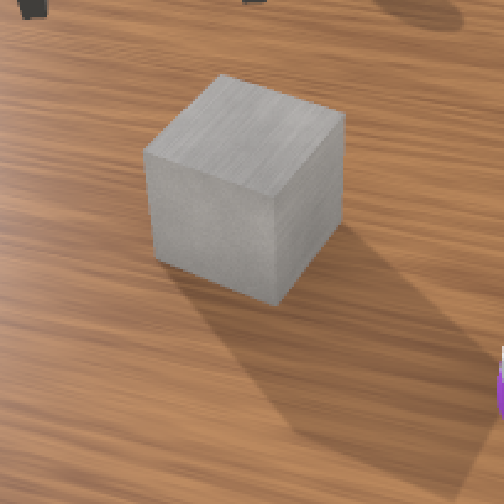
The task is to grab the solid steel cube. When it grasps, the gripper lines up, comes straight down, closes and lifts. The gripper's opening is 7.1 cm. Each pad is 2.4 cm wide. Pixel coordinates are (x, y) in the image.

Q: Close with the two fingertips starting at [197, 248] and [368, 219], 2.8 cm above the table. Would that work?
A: No.
